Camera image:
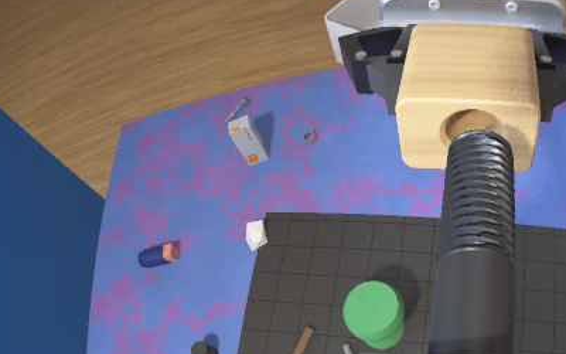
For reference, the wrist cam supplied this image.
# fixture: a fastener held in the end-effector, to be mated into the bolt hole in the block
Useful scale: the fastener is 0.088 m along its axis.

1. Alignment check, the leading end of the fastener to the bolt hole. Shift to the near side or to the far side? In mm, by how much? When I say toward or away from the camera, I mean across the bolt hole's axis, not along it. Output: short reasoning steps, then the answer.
Tip at x=480, y=152, bolt hole at x=473, y=134
Gap along the axis ≈ 28.1 mm
Pushed straight in, it lands at x=482, y=95
Its miss has a component of 39.2 px to the near side
Scale that way ≈ 2.11 px/mm
Offset = 39.2 / 2.11 = 18.6 mm
So: far side, 18.6 mm
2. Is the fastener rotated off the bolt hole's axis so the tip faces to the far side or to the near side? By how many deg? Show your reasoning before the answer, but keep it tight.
If it were straight, the fastener would be seen about 45° from end-on
It's seen about 42° from end-on
Its rear end leans 45 - 42 = 3° to the near side, so its tip points to the far side
So: far side, 3 degrees
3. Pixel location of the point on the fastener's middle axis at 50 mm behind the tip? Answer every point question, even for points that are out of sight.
x=474, y=294
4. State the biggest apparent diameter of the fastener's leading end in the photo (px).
60 px
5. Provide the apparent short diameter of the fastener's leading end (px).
44 px
